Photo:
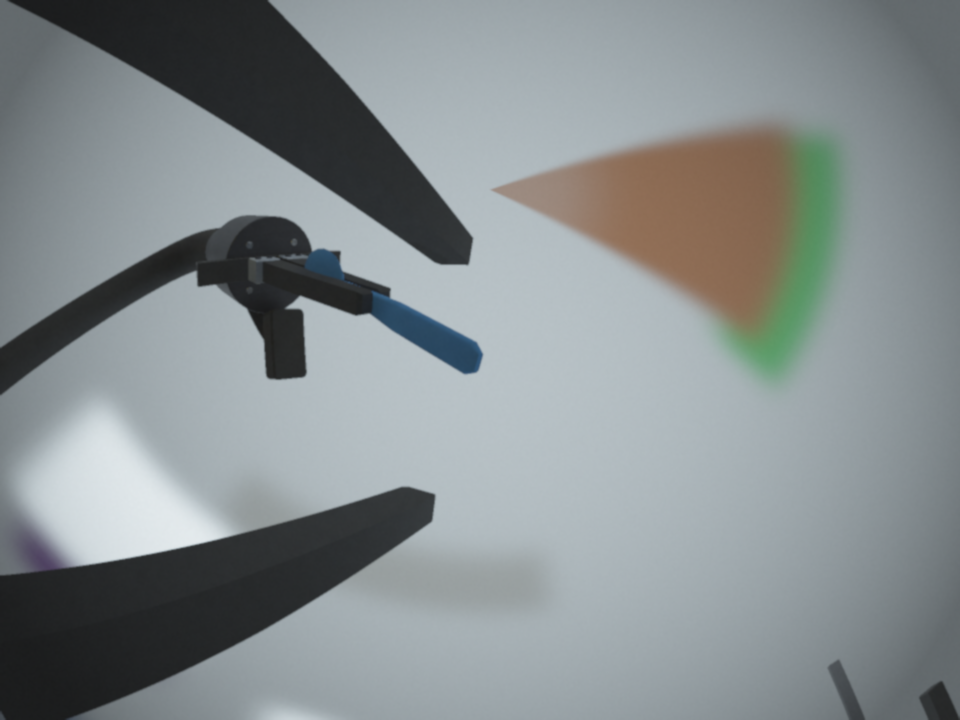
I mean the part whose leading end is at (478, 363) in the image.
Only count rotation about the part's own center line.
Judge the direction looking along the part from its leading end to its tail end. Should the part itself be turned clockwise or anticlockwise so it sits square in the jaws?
Anticlockwise

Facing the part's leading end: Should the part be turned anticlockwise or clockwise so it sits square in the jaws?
Anticlockwise

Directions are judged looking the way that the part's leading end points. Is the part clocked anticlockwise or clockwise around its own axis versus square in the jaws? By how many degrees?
Anticlockwise, 5 deg
